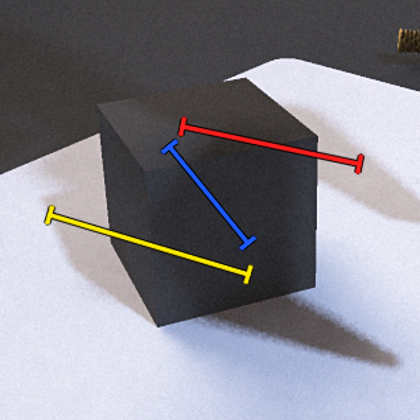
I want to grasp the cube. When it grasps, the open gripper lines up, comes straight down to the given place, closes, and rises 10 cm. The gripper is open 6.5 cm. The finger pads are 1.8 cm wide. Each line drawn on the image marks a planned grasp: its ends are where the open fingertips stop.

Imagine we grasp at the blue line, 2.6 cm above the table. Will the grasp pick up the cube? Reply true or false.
true
